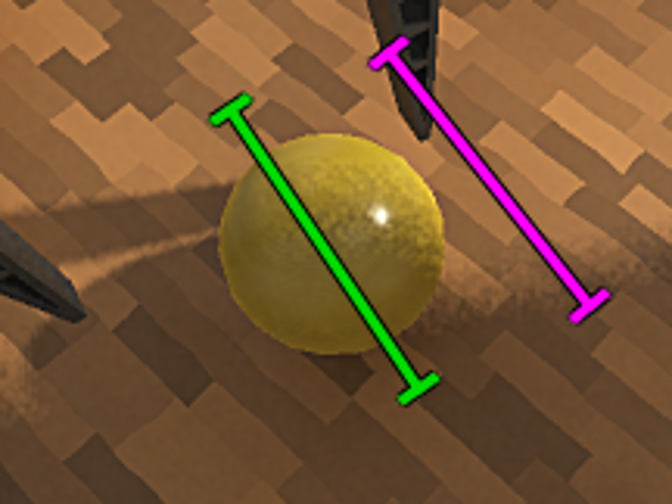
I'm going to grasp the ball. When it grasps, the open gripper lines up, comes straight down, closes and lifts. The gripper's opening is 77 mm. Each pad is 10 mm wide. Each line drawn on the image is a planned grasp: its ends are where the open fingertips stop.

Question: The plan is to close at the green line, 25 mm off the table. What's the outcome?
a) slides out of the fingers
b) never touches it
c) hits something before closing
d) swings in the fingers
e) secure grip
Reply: e
